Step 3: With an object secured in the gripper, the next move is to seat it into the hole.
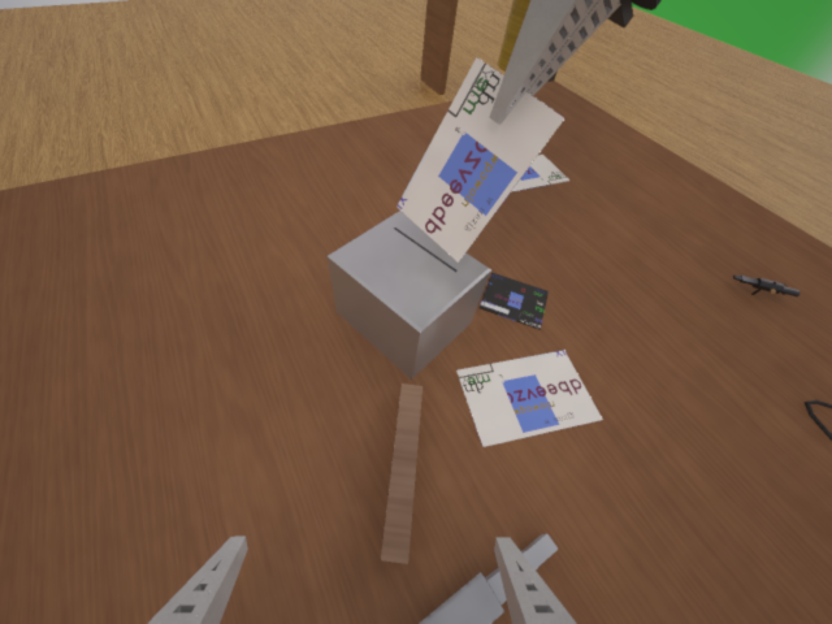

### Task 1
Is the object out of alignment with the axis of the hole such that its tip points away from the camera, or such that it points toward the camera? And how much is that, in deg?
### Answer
17° toward
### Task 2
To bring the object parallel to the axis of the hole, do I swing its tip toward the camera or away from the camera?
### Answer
Away
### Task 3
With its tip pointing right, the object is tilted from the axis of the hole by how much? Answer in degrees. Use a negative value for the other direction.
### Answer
-22
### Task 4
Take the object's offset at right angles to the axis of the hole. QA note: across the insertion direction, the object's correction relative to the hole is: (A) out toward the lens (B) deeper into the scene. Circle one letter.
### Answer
B
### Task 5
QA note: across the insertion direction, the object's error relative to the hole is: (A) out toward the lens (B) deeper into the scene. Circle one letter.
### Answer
A
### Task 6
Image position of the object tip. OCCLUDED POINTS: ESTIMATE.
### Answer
(426, 233)
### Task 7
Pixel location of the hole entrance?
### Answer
(424, 248)
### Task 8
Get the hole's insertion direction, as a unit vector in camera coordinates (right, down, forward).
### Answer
[-0.05, 0.57, 0.82]
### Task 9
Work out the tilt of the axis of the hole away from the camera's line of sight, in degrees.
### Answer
47
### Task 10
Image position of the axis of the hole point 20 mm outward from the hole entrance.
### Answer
(427, 224)
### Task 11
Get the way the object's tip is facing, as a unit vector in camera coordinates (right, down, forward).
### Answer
[-0.46, 0.66, 0.59]
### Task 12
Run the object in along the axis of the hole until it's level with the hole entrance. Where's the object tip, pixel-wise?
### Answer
(424, 251)
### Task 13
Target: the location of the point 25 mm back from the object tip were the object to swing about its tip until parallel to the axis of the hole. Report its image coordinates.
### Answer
(431, 199)
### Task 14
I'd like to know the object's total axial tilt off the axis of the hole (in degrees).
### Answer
28
